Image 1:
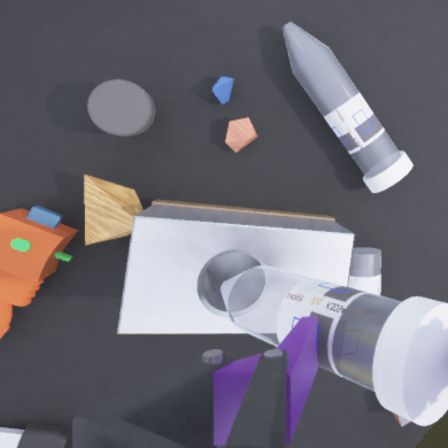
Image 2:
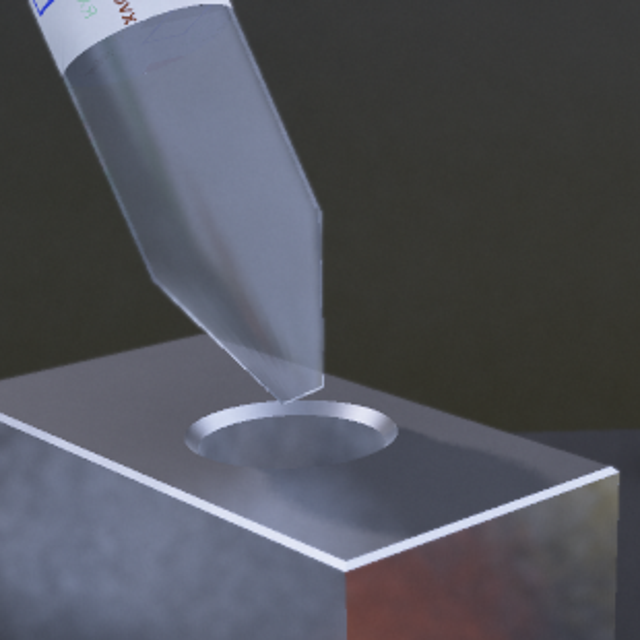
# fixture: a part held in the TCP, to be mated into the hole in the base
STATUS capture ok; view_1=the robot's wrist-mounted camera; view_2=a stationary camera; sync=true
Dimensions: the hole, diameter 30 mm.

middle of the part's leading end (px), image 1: (227, 287)
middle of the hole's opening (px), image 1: (234, 283)
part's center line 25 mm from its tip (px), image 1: (257, 298)
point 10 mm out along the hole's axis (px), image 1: (234, 289)
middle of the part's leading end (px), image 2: (303, 395)
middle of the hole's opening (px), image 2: (291, 432)
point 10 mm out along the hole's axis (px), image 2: (289, 372)
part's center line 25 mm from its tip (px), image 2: (238, 249)
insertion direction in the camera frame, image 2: [-0.01, 0.93, 0.36]
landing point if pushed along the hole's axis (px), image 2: (304, 436)
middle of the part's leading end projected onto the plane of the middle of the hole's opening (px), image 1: (227, 283)
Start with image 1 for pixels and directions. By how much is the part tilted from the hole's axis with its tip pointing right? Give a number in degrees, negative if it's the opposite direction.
-30
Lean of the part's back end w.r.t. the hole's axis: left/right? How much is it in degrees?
30° right
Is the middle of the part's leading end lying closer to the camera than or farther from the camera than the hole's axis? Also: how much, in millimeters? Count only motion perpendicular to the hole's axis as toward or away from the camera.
0.2 mm closer
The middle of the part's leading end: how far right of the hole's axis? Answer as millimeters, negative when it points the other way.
-3.0
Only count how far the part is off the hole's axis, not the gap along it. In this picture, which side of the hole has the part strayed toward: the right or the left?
It has strayed toward the left.
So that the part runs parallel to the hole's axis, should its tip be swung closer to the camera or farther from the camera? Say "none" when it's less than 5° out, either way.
none
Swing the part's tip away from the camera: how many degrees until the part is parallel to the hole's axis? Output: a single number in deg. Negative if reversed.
-1
